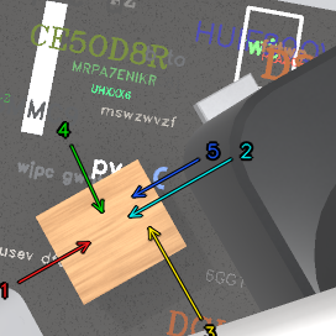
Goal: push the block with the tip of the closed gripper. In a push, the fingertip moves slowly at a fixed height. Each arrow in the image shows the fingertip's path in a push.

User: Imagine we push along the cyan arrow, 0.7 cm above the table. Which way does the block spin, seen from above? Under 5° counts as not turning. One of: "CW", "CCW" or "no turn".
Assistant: no turn
